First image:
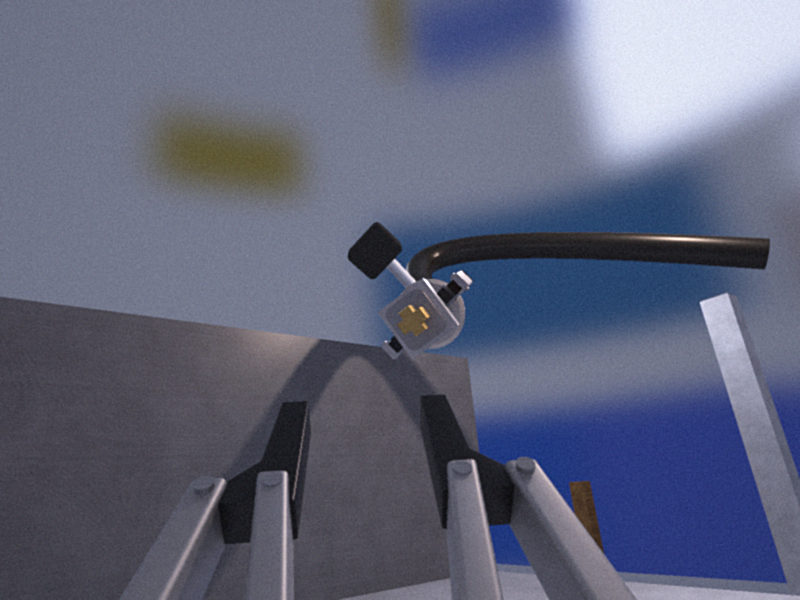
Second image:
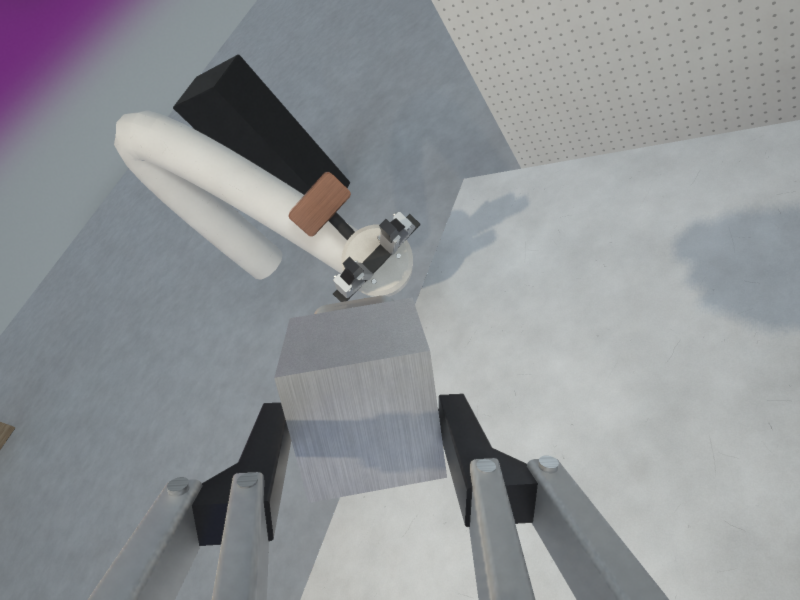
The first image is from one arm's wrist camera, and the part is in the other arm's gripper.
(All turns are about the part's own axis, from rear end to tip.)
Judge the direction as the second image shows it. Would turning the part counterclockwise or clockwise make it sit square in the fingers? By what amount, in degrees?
8° clockwise
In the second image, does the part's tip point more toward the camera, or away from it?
Away
